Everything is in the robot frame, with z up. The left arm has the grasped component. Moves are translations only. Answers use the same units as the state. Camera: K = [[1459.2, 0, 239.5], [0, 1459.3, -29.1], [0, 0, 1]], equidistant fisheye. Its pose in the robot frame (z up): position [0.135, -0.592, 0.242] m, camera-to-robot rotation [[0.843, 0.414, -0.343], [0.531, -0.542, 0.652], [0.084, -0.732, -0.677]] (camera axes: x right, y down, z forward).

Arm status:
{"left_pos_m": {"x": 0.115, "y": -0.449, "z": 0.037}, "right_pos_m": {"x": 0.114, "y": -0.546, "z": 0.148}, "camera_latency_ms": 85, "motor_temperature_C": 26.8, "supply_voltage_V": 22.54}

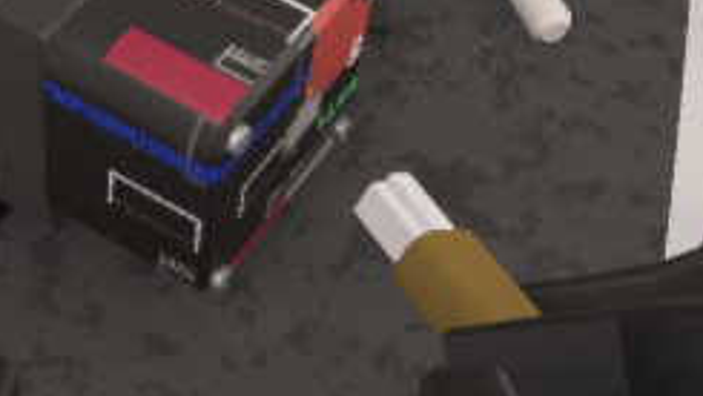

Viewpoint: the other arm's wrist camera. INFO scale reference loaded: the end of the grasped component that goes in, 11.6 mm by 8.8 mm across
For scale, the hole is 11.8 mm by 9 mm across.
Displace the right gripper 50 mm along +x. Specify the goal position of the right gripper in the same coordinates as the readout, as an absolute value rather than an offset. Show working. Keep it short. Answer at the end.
Now at {"x": 0.114, "y": -0.546, "z": 0.148}
Move by {"x": 0.050, "y": 0.000, "z": 0.000}
x: 0.114 + 0.050 = 0.164
y: -0.546 + 0.000 = -0.546
z: 0.148 + 0.000 = 0.148
Answer: {"x": 0.164, "y": -0.546, "z": 0.148}
